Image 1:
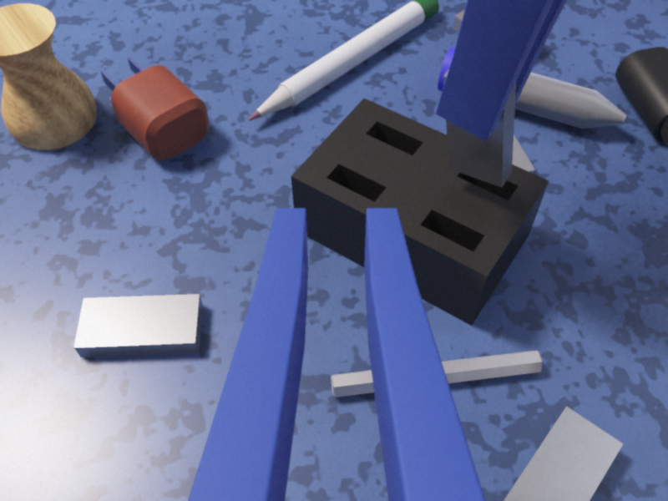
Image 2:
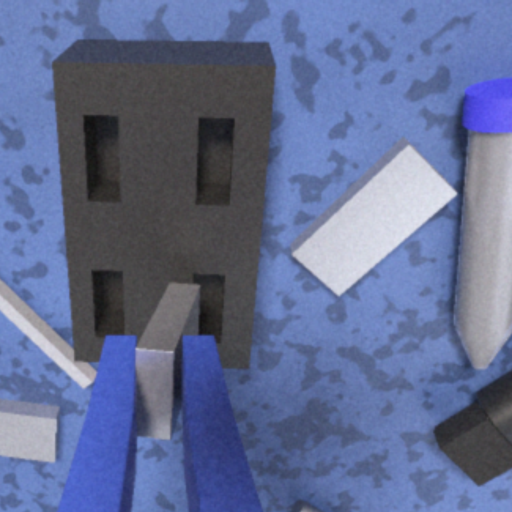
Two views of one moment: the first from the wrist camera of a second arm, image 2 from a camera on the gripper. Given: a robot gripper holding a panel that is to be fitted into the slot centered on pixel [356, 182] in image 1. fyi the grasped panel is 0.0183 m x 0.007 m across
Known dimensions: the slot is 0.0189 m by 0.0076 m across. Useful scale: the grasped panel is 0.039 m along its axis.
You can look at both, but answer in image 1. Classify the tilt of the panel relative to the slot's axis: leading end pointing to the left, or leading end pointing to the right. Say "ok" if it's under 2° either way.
Right
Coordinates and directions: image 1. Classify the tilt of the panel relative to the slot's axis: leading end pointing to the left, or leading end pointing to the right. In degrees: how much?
Right, 9°
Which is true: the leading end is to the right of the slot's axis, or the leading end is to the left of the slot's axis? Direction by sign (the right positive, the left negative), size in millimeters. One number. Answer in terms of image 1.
39.0
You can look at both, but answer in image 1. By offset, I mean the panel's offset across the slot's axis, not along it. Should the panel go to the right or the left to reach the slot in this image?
The left
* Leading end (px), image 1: [480, 170]
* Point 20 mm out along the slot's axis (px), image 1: [357, 139]
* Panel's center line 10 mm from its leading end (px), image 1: [479, 148]
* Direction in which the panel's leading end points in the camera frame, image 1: [0.17, 0.57, 0.80]
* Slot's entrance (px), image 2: [102, 160]
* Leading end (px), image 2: [183, 321]
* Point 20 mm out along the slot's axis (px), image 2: [87, 190]
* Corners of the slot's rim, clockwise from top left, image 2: [82, 114], [118, 115], [121, 202], [87, 201]
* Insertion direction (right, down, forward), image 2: [0.08, -0.55, 0.83]
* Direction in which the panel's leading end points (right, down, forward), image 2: [0.18, -0.43, 0.89]
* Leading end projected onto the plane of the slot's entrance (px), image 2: [185, 302]
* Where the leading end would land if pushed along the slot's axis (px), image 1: [475, 189]
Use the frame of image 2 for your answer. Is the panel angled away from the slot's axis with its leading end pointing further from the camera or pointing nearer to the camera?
Further
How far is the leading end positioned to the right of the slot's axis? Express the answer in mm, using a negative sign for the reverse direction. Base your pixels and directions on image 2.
26.4
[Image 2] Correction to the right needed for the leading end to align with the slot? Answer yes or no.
No
